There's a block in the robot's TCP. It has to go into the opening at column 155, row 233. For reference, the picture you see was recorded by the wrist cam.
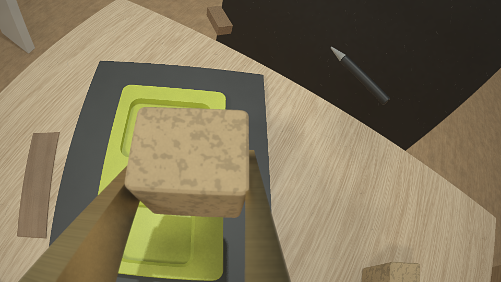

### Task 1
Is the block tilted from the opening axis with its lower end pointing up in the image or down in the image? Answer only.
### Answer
Up
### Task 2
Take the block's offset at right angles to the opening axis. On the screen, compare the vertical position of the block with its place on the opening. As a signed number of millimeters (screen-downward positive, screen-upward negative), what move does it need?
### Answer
+14 mm
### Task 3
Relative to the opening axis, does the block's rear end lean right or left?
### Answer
Left
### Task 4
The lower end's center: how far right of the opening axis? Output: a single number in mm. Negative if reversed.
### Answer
24
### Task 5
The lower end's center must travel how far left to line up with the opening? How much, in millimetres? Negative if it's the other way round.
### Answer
24
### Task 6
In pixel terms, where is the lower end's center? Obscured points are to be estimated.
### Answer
[196, 183]
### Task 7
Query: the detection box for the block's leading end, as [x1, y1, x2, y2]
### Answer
[152, 152, 238, 216]
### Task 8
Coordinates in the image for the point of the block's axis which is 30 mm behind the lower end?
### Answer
[190, 157]
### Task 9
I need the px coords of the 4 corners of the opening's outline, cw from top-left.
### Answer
[123, 202], [192, 208], [190, 264], [117, 258]
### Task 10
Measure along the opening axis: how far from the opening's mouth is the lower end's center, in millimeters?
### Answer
Can't tell exactly from nearly end-on: roughly 50 to 70 mm. A look from the side would settle it.
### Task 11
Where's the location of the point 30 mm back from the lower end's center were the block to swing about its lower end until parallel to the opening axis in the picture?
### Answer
[199, 153]
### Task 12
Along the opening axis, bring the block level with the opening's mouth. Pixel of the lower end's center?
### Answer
[193, 215]
